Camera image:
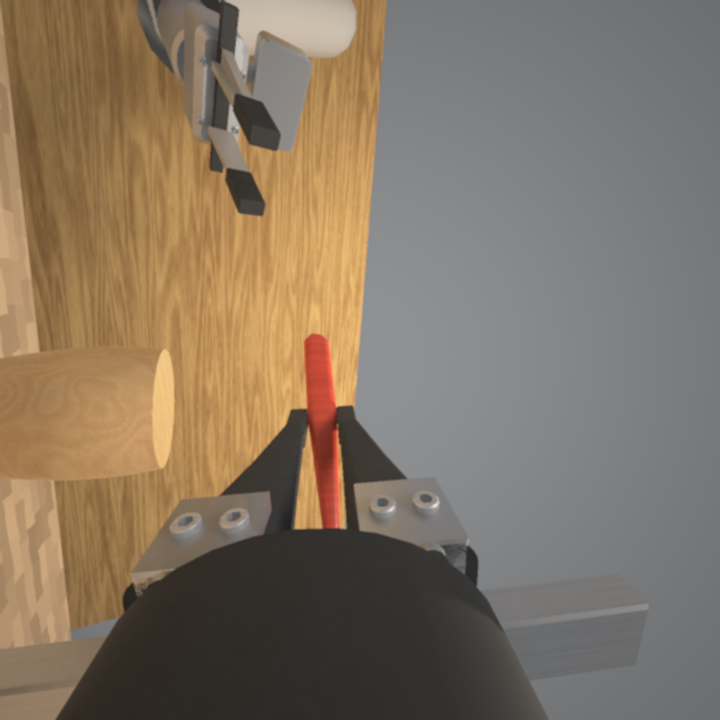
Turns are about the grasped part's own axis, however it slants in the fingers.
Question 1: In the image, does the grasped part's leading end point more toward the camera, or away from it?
Away

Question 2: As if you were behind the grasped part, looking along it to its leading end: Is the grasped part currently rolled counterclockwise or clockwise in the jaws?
Clockwise

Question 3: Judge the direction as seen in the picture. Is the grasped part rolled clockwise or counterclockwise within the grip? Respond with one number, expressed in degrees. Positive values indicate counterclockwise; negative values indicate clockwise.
-16

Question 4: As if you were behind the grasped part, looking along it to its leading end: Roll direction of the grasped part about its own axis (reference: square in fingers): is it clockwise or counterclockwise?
Clockwise
